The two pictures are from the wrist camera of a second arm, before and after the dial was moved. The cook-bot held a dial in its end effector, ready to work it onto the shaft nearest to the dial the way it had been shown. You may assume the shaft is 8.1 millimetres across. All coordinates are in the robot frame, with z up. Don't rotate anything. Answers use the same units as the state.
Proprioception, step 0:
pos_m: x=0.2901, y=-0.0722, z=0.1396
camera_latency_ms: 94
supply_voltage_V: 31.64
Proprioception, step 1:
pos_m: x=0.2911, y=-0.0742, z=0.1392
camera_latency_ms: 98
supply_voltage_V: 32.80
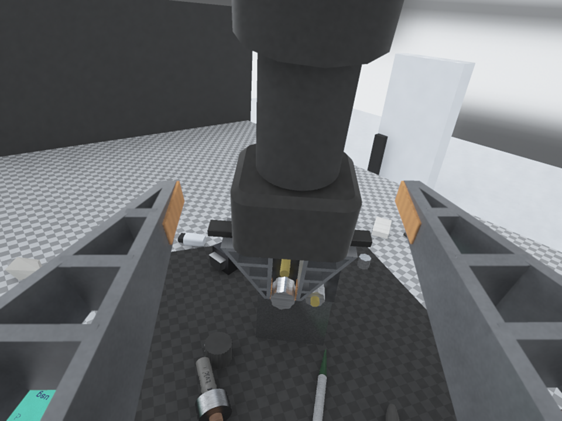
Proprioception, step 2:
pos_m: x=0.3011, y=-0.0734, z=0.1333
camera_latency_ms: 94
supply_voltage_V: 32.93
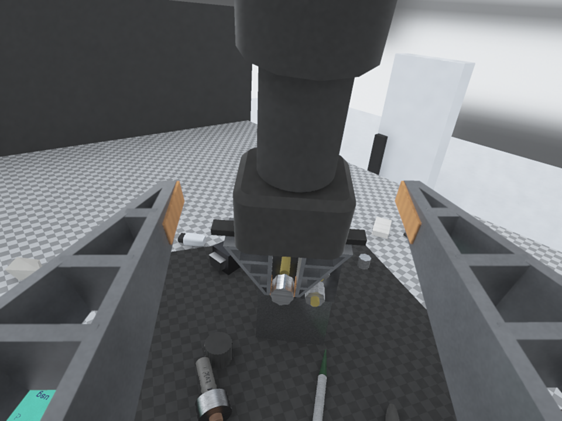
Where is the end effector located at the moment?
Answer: x=0.3011, y=-0.0734, z=0.1333
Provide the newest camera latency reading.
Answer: 94 ms
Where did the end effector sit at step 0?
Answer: x=0.2901, y=-0.0722, z=0.1396
